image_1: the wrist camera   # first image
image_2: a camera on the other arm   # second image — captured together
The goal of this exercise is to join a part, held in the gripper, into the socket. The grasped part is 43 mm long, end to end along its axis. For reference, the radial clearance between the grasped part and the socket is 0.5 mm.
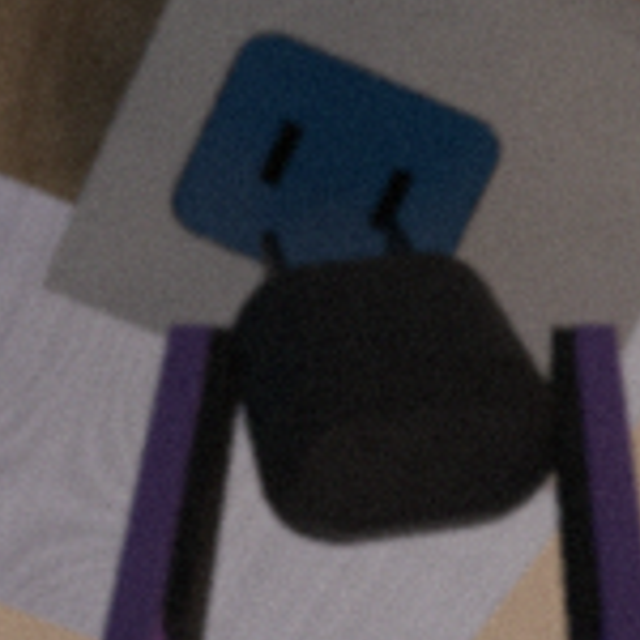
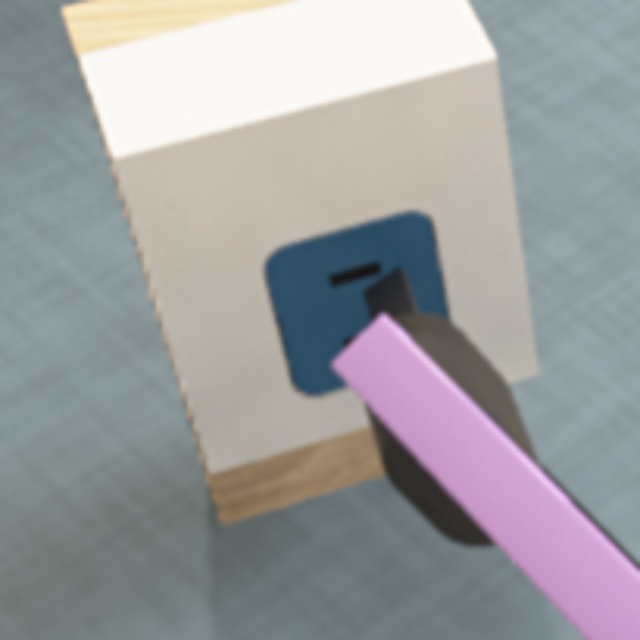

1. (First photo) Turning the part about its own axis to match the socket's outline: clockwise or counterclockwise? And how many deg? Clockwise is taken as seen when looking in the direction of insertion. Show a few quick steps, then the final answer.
Across its tip, its midline runs from (261, 258) to (397, 244)
Matched to the socket, that would run from (267, 229) to (391, 272)
So it's rolled about 25° counterclockwise
=> Clockwise, 25 degrees
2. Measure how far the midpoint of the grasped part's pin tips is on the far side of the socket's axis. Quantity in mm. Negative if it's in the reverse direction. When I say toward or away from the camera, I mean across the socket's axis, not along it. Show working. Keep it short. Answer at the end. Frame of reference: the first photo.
The first photo: tip at (329, 251), socket at (336, 177)
The second photo: tip at (409, 310), socket at (362, 307)
Let g be the gap along the axis, d the offset away from the first photo's camera, and s the offset to the right in the first photo
s ≈ -0.3 mm
In the first photo it looks 7.5 mm out along the axis: 0.36 g + 0.93 d = 7.5
In the second photo it looks 2.8 mm out along the axis: 0.69 g - 0.17 d - 0.7 s = 2.8
Solving: g = 5.2 mm, d = 6.0 mm
=> 6.0
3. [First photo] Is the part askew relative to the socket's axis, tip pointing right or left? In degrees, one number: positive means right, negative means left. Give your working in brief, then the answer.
Tip at (329, 251)
30 mm back along its center line: (389, 391)
If it were straight, that would be at (321, 395)
The difference has a component of 66.9 px right
At about 11.63 px/mm, that's 66.9 / 11.63 = 5.8 mm
Its back end leans asin(5.8 / 30) = 11° that way, so its tip points left
=> -11
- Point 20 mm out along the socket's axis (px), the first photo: (332, 255)
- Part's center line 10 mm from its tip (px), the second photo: (423, 348)
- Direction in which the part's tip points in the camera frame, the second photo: [-0.32, -0.57, 0.76]
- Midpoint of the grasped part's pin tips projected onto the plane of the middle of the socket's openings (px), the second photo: (399, 285)
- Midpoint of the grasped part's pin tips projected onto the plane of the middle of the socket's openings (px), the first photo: (330, 230)
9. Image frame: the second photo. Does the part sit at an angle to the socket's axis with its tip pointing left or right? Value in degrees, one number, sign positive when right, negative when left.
3
